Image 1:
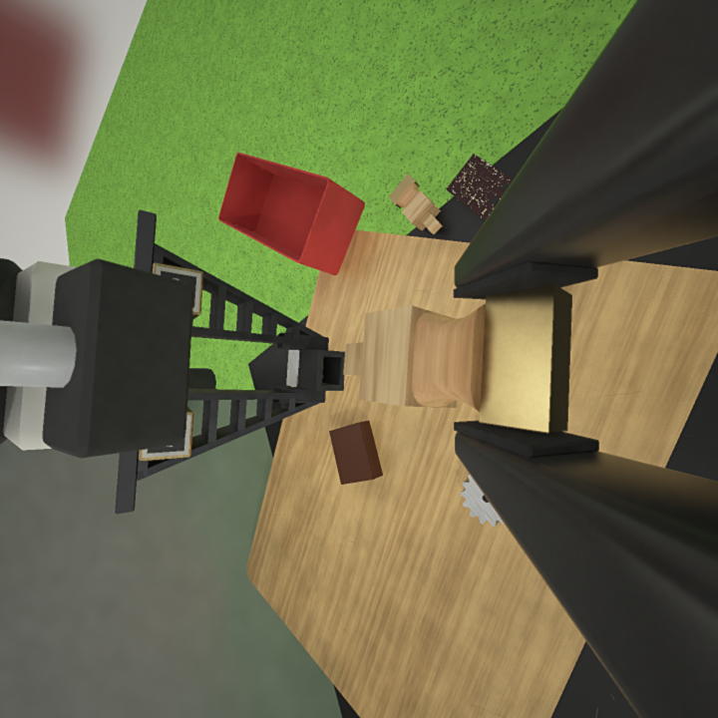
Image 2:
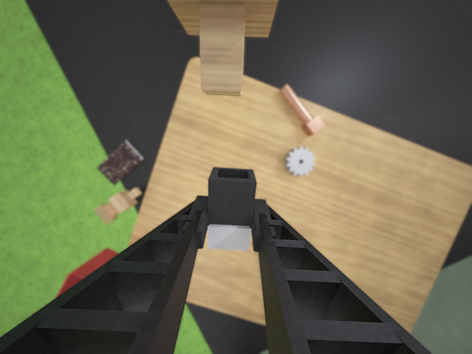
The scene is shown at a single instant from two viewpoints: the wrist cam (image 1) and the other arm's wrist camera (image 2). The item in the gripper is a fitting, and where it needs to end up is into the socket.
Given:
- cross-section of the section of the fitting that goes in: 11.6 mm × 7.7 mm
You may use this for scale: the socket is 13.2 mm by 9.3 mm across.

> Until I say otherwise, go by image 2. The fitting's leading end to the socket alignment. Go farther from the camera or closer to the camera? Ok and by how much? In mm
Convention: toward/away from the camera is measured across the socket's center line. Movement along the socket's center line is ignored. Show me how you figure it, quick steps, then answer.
Image 2: tip at (222, 93), socket at (232, 173)
Image 1: tip at (352, 360), socket at (331, 370)
Let g be the gap along the axis, d the offset away from image 2's camera, and s the offset to the right in image 2
s ≈ -4.9 mm
In image 2 it looks 24.1 mm out along the axis: 0.93 g + 0.36 d + 0.01 s = 24.1
In image 1 it looks 7.3 mm out along the axis: 0.51 g + 0.86 d + 0.05 s = 7.3
Solving: g = 29.3 mm, d = -8.6 mm
Answer: farther, 8.6 mm
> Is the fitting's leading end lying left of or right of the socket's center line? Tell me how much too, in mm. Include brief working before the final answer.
Tip at (222, 93), socket at (232, 173)
Gap along the axis ≈ 28.9 mm
Pushed straight in, it lands at (219, 180)
Its miss has a component of 12.7 px left
Scale that way ≈ 2.56 px/mm
Offset = 12.7 / 2.56 = 5.0 mm
Answer: left, 5.0 mm
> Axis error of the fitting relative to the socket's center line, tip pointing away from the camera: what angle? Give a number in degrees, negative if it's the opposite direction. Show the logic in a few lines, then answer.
If it were straight, the fitting would be seen about 94° from end-on
It's seen about 99° from end-on
Its tail end leans 99 - 94 = 5° farther from the camera, so its tip points closer to the camera
Answer: -5
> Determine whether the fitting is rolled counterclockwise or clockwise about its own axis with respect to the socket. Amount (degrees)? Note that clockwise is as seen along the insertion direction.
clockwise, 3 degrees
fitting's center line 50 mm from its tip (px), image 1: (470, 359)
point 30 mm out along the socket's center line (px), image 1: (371, 373)
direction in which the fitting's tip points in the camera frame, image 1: [-0.64, 0.01, 0.77]
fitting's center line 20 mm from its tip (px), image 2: (224, 12)
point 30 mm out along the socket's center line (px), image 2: (237, 93)
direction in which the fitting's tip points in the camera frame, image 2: [-0.04, 0.95, 0.30]
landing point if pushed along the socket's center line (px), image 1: (316, 359)
